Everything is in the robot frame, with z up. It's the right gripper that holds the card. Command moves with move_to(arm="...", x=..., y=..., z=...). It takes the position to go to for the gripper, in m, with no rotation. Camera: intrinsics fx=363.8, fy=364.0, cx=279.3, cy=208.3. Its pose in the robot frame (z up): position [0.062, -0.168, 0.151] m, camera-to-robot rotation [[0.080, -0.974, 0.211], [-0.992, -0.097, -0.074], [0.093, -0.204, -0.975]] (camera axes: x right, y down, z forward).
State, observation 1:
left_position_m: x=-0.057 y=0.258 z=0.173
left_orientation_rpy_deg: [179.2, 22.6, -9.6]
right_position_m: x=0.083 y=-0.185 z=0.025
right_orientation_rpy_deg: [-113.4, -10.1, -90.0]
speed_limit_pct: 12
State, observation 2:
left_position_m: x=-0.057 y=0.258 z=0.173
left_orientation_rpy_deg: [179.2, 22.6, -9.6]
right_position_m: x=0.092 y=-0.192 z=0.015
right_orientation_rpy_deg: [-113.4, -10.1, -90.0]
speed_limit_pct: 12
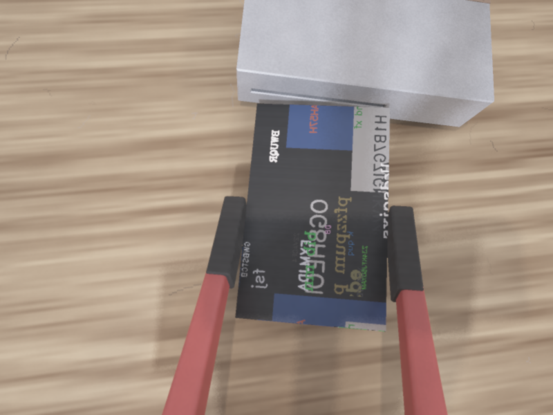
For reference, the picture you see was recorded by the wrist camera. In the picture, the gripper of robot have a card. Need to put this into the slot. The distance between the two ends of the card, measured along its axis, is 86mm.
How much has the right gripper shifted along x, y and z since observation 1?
x=0.009 y=-0.007 z=-0.010
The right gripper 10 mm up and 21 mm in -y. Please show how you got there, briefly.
Now at x=0.092 y=-0.192 z=0.015
Move by x=0.000 y=-0.021 z=0.010
x: 0.092 + 0.000 = 0.092
y: -0.192 - 0.021 = -0.213
z: 0.015 + 0.010 = 0.025
=> move_to(arm="right", x=0.092, y=-0.213, z=0.025)
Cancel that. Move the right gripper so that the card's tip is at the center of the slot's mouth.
move_to(arm="right", x=0.095, y=-0.191, z=0.015)
